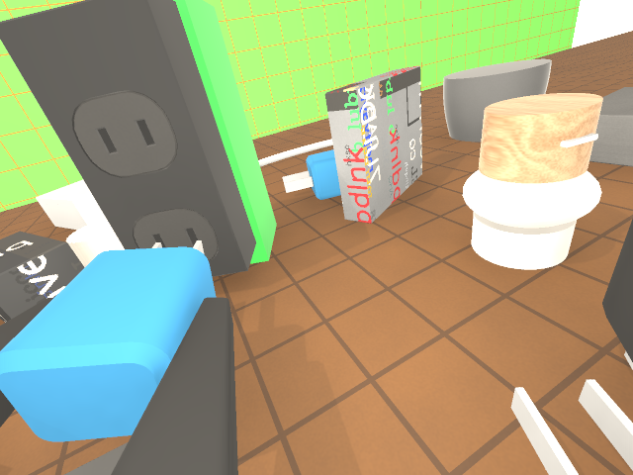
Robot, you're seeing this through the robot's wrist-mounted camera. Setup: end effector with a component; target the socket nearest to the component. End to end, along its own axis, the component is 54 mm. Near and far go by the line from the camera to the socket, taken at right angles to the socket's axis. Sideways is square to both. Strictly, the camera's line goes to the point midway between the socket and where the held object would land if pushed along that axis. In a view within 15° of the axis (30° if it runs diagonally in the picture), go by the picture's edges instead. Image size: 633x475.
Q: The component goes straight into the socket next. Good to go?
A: Not yet. Tilt the component's tail end 3 deg left and 4 deg away from the camera, pivoting on its tip. Twist it 11 deg counterclockwise, as seen from its tail end. Move the component 0.0030 m left and 0.0071 m away from the camera. Then slide it straight in.

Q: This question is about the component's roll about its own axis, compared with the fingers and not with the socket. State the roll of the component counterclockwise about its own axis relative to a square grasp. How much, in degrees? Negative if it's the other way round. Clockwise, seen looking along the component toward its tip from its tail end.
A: 0

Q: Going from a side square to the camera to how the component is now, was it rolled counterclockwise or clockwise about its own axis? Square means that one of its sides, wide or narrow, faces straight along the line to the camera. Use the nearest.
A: counterclockwise
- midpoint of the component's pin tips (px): (181, 249)
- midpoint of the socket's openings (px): (176, 240)
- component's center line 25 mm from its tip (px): (152, 298)
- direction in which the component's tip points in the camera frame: [-0.09, -0.48, 0.87]
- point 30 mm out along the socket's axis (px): (135, 294)
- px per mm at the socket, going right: 2.9
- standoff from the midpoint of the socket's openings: 0.0117 m
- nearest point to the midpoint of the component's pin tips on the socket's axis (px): (162, 258)
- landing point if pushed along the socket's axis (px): (193, 232)
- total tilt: 4 deg
